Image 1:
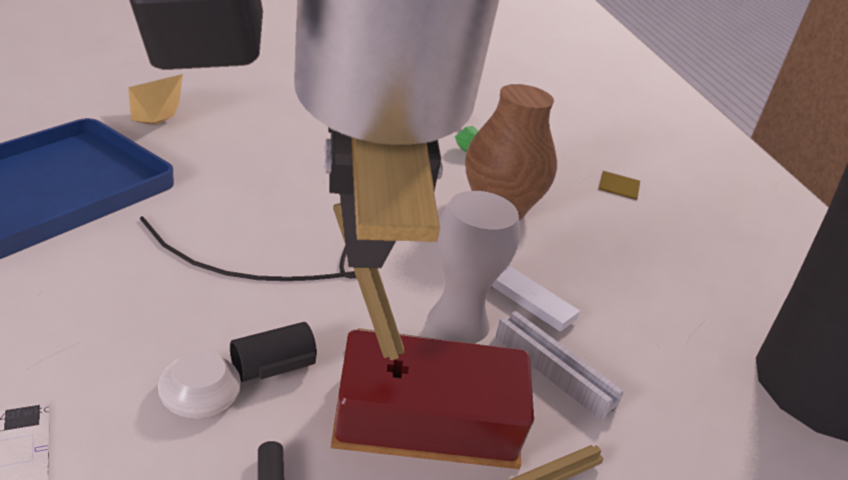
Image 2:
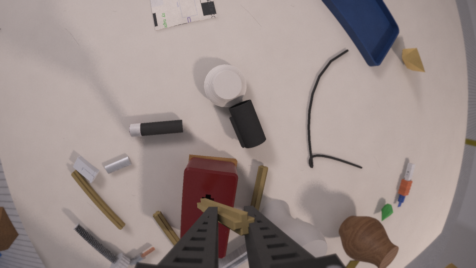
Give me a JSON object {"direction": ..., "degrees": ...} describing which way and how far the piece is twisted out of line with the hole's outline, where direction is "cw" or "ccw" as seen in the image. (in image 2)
{"direction": "ccw", "degrees": 8}
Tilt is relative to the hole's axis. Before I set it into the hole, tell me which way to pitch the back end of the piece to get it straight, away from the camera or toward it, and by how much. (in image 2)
Away from the camera by 24°
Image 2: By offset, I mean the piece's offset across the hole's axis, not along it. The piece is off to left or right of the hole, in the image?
Left
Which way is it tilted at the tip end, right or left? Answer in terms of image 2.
left
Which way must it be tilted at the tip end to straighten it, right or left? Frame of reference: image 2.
right
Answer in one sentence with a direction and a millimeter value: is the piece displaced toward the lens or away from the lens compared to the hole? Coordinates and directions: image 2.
It is displaced 2.7 mm toward the lens.
